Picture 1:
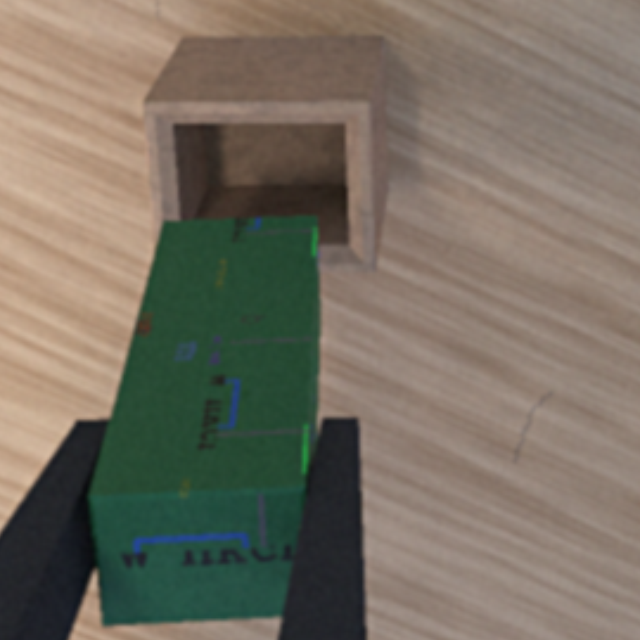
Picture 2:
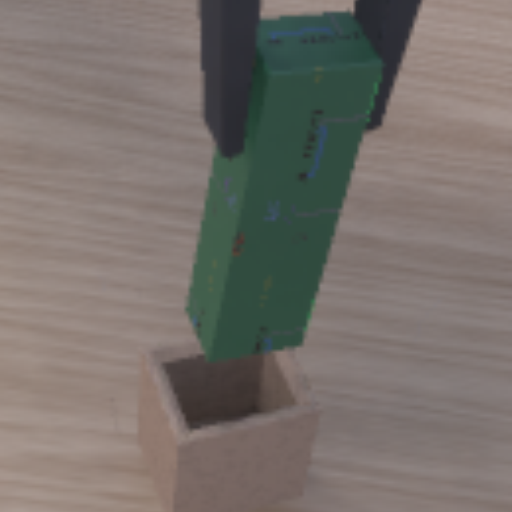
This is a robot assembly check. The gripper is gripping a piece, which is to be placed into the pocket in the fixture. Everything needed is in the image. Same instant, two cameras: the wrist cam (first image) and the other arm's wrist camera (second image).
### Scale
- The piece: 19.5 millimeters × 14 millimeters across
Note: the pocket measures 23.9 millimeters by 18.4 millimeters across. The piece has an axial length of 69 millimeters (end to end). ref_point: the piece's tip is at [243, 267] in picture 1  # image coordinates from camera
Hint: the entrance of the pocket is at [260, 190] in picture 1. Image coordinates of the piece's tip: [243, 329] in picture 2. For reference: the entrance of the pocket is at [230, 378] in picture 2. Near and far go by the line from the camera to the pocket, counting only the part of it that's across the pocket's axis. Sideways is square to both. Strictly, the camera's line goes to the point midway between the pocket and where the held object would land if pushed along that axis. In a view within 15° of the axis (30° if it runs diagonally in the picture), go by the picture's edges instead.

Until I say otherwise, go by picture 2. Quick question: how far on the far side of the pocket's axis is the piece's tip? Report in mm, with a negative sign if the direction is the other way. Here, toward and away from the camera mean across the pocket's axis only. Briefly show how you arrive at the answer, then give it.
Picture 2: tip at [243, 329], pocket at [230, 378]
Picture 1: tip at [243, 267], pocket at [260, 190]
Let g be the gap along the axis, d the offset away from picture 2's camera, and s the offset to the right in picture 2
s ≈ 1.4 mm
In picture 2 it looks 9.8 mm out along the axis: 0.62 g + 0.79 d = 9.8
In picture 1 it looks 10.1 mm out along the axis: 0.37 g - 0.92 d + 0.07 s = 10.1
Solving: g = 19.6 mm, d = -3.0 mm
Final answer: -3.0
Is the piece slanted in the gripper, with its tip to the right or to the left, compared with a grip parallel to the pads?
left
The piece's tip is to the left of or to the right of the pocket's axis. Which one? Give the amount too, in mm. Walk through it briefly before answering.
Tip at [243, 329], pocket at [230, 378]
Gap along the axis ≈ 19.6 mm
Pushed straight in, it lands at [235, 389]
Its miss has a component of 6.7 px to the right
Scale that way ≈ 4.8 px/mm
Offset = 6.7 / 4.8 = 1.4 mm
Final answer: right, 1.4 mm
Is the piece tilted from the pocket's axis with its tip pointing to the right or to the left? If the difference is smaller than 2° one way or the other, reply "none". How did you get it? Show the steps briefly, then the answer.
Tip at [243, 329]
50 mm back along its center line: [289, 133]
If it were straight, that would be at [268, 137]
The difference has a component of 20.7 px to the right
At about 5.96 px/mm, that's 20.7 / 5.96 = 3.5 mm
Its tail end leans asin(3.5 / 50) = 4° that way, so its tip points to the left
Final answer: left
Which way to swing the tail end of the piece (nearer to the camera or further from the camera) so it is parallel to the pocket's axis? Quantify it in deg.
nearer, 2°
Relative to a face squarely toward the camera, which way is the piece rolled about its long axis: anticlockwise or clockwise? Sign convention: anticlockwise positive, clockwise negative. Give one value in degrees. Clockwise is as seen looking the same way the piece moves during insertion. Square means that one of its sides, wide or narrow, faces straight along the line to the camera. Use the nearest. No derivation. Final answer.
30
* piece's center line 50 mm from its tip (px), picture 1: [216, 457]
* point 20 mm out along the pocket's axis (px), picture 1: [241, 245]
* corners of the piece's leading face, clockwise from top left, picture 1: [166, 222], [313, 217], [317, 310], [173, 316]
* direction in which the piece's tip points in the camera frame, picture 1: [-0.08, -0.34, 0.94]
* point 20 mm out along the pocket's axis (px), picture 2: [237, 316]
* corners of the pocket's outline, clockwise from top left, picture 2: [162, 357], [268, 333], [298, 399], [189, 425]
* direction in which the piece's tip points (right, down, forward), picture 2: [-0.15, 0.64, 0.75]
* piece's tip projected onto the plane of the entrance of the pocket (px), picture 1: [262, 211]
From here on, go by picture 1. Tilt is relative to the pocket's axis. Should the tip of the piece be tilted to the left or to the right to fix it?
The tip should be tilted to the right.
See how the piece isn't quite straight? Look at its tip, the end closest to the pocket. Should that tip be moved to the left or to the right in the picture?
Right
